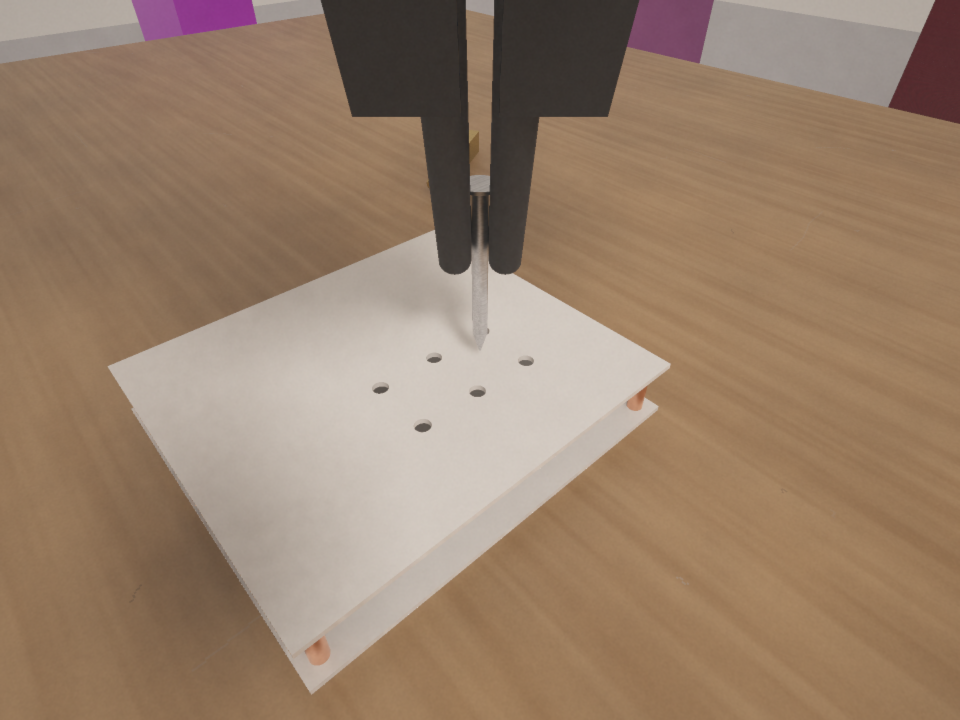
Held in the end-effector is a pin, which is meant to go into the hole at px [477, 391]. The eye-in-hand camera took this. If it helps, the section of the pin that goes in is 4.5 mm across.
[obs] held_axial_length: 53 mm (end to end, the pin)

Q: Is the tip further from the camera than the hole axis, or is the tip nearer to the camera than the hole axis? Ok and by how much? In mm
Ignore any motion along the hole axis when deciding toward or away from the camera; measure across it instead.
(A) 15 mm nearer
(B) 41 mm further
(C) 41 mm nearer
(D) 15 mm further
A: D

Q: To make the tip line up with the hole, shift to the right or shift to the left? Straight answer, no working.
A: Left

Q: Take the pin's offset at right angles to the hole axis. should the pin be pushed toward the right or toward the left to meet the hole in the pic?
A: toward the left
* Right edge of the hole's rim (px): (486, 391)
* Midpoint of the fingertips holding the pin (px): (479, 249)
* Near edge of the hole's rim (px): (477, 397)
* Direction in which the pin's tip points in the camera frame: [0.00, 0.76, 0.65]
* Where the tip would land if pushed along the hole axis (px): (479, 356)
